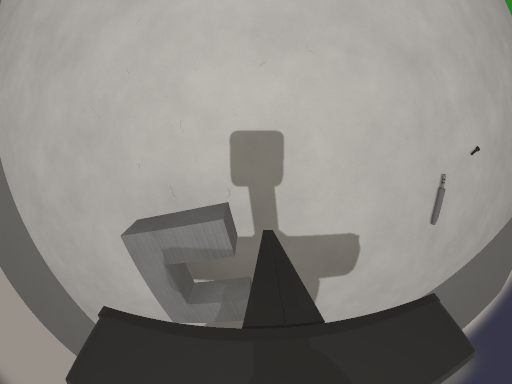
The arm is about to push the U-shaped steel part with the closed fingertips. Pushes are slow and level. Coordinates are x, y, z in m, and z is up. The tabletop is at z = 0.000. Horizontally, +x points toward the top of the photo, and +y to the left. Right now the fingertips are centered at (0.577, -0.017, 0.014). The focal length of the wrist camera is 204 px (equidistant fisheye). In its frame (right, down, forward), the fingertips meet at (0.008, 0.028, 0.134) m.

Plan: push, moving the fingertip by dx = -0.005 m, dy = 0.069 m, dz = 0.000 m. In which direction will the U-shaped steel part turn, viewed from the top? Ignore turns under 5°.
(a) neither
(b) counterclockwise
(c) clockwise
b

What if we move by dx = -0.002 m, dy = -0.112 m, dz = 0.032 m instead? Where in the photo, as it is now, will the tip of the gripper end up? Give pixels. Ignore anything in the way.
(425, 248)

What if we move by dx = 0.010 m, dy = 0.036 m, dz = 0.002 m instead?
(212, 221)
